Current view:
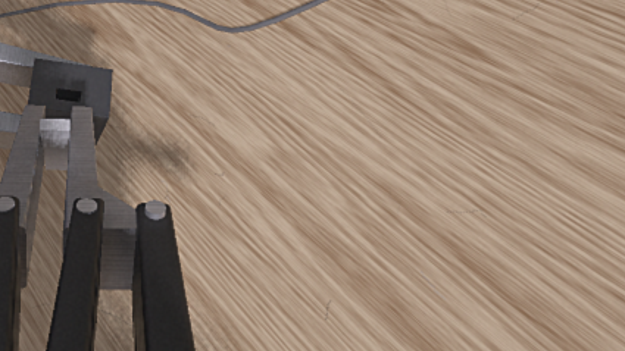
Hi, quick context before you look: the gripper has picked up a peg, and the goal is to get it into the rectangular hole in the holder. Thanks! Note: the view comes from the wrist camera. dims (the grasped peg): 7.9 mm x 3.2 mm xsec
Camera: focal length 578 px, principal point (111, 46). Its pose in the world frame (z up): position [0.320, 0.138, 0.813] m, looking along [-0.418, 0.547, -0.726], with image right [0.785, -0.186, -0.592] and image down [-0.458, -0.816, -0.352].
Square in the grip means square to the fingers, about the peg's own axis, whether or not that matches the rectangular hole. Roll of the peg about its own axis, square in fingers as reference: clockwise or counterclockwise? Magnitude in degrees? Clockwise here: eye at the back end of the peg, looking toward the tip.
0.0 deg
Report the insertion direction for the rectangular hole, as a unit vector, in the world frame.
[-0.72, 0.11, -0.68]
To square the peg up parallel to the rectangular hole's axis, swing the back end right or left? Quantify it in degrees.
7.4 deg right
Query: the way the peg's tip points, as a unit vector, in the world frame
[-0.63, 0.09, -0.77]
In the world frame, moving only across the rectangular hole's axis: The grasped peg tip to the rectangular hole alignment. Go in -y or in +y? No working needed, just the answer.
+y
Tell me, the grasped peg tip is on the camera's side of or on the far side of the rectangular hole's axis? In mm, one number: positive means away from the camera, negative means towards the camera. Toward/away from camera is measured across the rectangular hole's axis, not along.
-27.4
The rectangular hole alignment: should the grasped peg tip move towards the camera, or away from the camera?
away
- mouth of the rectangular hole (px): (69, 94)
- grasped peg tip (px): (58, 165)
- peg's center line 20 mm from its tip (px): (56, 143)
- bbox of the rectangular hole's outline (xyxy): [55, 87, 82, 102]
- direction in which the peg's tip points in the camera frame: [-0.05, 0.49, 0.87]
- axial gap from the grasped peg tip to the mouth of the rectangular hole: 6.7 mm
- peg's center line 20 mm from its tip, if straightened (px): (65, 143)
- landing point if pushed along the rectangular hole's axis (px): (56, 171)
